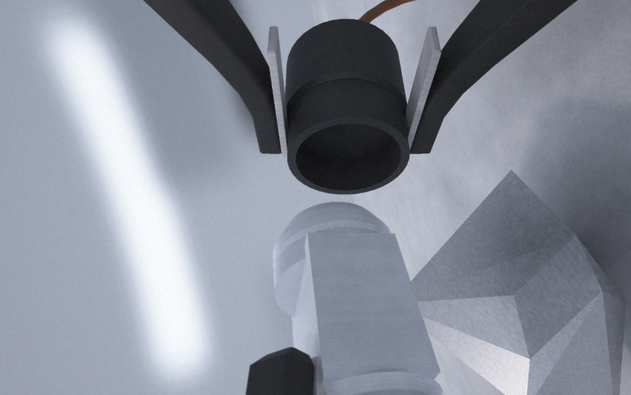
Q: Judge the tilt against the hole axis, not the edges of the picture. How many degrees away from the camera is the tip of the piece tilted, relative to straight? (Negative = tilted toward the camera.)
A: 12.2°

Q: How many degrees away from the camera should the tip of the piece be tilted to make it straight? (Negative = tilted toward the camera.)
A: -12.2°

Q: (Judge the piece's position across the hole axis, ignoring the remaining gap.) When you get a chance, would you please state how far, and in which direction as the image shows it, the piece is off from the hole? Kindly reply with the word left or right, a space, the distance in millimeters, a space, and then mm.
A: left 5.5 mm

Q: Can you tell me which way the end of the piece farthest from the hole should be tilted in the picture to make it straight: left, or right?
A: Left

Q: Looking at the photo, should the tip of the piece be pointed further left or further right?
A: It should be pointed further right.
